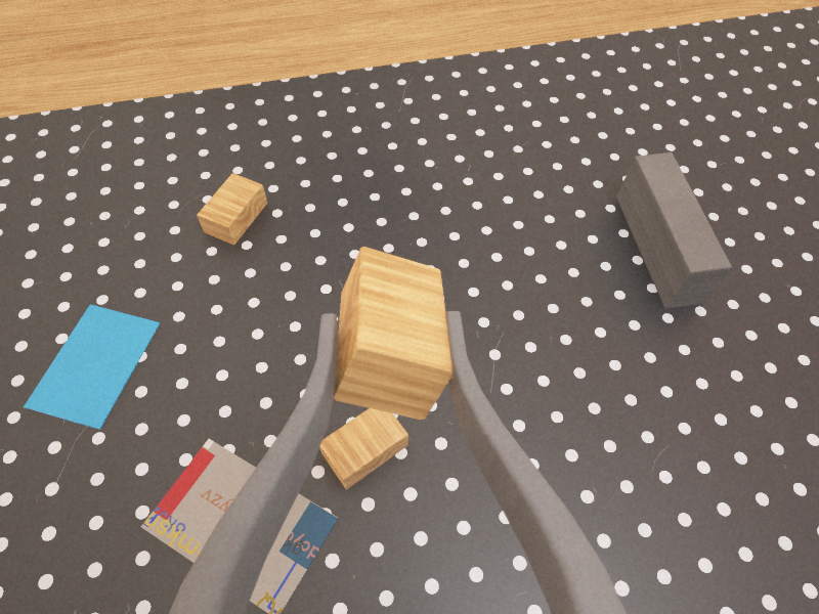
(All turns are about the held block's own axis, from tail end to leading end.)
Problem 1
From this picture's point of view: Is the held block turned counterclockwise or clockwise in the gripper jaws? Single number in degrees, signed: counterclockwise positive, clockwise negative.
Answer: -22

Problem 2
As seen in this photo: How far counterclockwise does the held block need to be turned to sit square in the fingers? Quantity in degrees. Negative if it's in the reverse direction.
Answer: 22

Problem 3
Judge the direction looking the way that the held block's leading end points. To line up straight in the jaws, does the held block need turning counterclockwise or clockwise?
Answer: Counterclockwise
